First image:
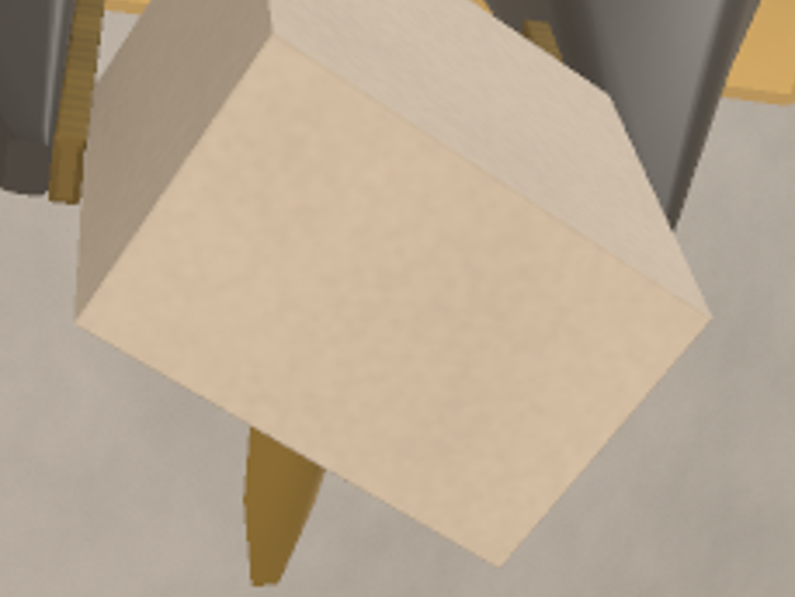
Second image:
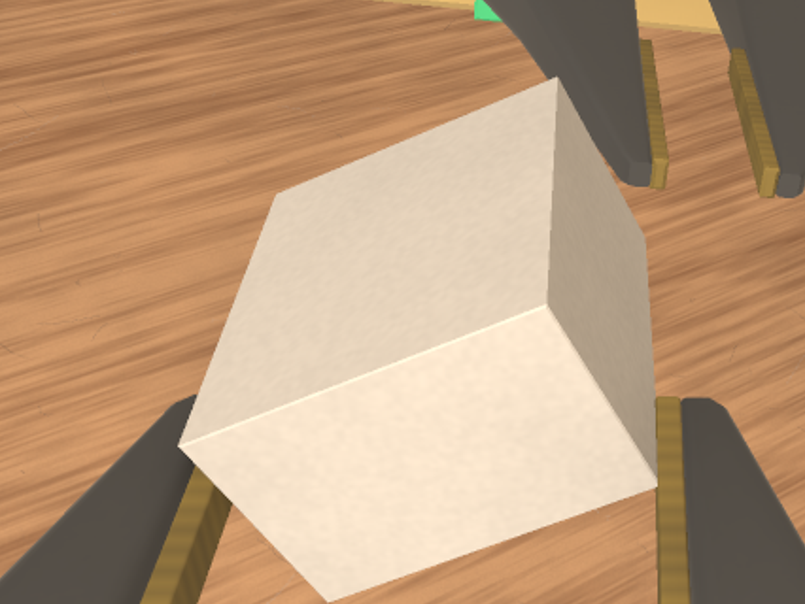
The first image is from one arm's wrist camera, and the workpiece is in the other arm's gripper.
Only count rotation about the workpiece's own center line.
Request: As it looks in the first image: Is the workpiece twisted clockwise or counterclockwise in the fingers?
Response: clockwise
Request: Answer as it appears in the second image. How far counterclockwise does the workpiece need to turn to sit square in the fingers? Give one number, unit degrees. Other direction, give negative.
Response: -26
